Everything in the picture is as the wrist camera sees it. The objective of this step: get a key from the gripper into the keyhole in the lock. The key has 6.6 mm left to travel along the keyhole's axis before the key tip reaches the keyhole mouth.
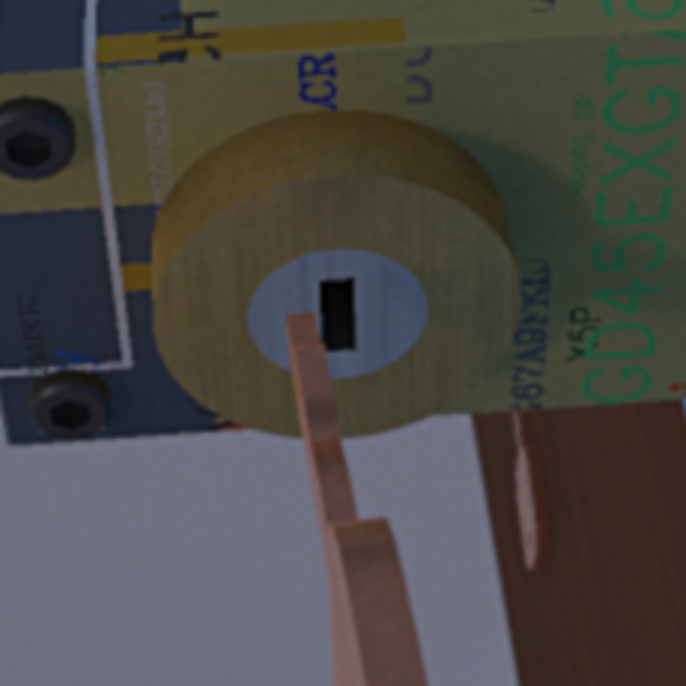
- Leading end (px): (300, 323)
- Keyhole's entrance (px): (337, 315)
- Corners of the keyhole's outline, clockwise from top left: (318, 279), (354, 277), (356, 349), (321, 352)
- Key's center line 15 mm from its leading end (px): (335, 503)
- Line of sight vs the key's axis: 45°
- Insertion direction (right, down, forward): [-0.06, -0.62, 0.78]
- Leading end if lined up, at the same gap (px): (345, 385)
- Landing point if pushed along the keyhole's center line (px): (294, 253)

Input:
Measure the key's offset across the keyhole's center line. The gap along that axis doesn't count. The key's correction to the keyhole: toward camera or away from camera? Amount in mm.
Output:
Away from camera, 6.2 mm.

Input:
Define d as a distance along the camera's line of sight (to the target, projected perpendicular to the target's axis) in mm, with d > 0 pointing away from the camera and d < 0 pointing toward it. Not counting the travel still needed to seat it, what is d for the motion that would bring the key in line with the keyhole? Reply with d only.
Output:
6.2

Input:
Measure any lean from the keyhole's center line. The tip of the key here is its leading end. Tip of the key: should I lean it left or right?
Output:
Right.

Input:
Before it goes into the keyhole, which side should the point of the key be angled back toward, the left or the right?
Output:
It should be angled back toward the right.
